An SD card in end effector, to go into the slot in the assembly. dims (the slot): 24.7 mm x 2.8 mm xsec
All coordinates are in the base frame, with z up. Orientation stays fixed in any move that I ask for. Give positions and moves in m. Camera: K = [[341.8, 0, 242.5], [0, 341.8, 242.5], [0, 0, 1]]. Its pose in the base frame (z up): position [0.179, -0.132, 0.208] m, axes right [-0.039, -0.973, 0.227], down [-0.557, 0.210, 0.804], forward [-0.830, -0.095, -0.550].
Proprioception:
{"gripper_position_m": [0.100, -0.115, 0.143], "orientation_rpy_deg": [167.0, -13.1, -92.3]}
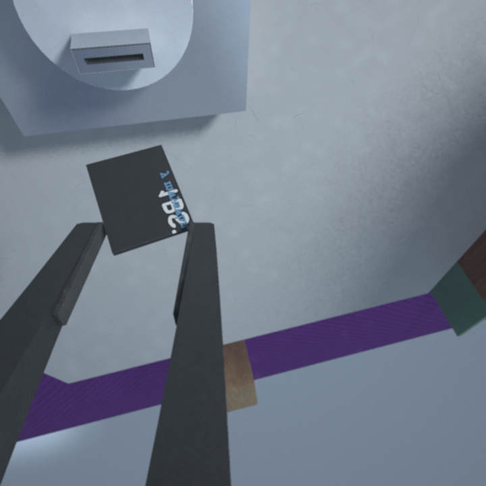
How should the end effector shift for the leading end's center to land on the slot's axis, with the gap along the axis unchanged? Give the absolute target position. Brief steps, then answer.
Now at [0.100, -0.115, 0.143]
Move by [-0.002, 0.003, 0.000]
x: 0.100 - 0.002 = 0.098
y: -0.115 + 0.003 = -0.112
z: 0.143 + 0.000 = 0.143
=> [0.098, -0.112, 0.143]

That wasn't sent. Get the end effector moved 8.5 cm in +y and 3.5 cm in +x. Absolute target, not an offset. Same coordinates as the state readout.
[0.135, -0.030, 0.143]
